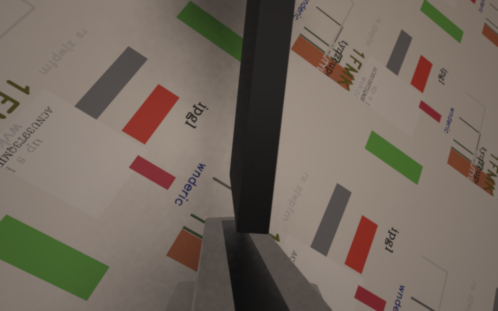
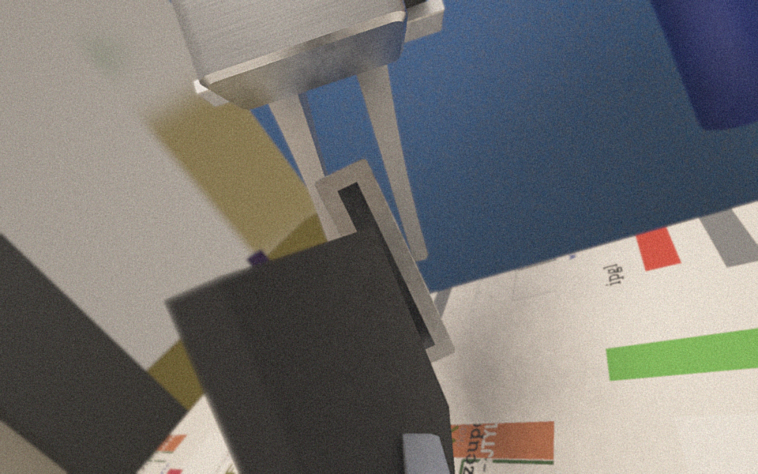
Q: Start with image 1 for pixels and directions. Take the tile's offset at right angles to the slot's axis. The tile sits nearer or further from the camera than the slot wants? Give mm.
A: Further, 14.7 mm.

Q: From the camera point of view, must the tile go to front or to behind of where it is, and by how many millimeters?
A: To front, 14.7 mm

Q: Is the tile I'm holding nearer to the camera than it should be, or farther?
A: It's farther than it should be.

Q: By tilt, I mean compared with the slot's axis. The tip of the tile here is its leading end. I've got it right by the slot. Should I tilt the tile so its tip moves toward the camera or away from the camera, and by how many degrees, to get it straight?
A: Tip toward the camera, 6.9°

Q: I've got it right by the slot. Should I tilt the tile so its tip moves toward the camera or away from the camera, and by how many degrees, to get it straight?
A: Tip toward the camera, 6.9°

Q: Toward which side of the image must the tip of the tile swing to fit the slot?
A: Right
